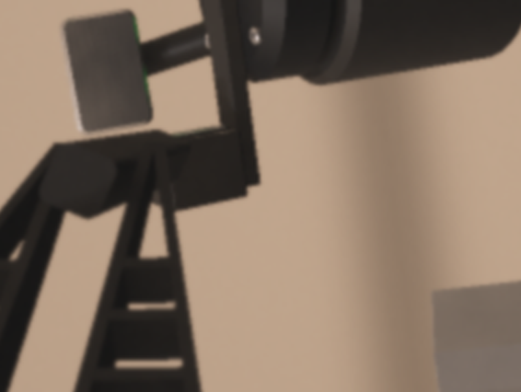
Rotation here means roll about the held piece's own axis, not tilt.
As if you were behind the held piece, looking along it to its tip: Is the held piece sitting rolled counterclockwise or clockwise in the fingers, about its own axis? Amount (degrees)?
clockwise, 24 degrees

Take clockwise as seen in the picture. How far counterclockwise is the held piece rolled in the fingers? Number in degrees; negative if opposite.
-24

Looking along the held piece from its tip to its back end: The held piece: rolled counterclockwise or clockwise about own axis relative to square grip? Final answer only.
counterclockwise

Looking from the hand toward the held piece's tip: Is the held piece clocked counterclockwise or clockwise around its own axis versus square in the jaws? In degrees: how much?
clockwise, 24 degrees
